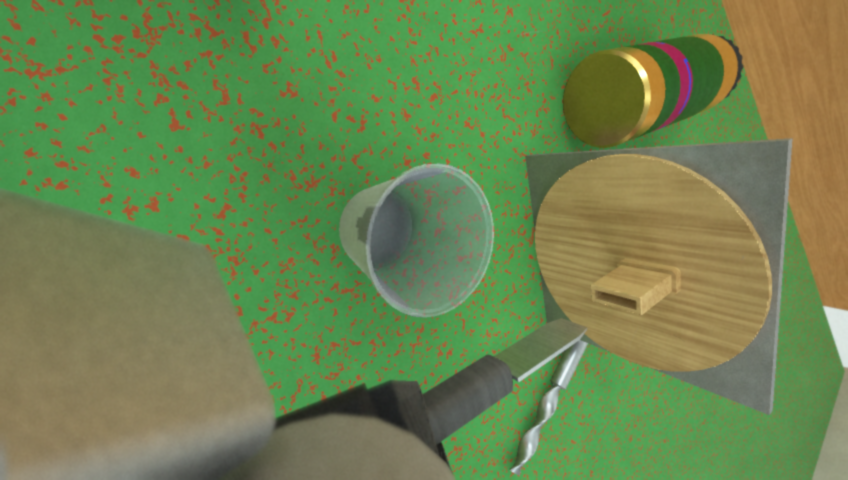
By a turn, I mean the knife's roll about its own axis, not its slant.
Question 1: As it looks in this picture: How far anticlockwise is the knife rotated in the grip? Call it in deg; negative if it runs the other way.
-17
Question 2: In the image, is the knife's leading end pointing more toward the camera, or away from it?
Away
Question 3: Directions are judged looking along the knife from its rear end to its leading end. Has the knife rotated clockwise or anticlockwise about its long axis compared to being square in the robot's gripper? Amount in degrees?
17° clockwise
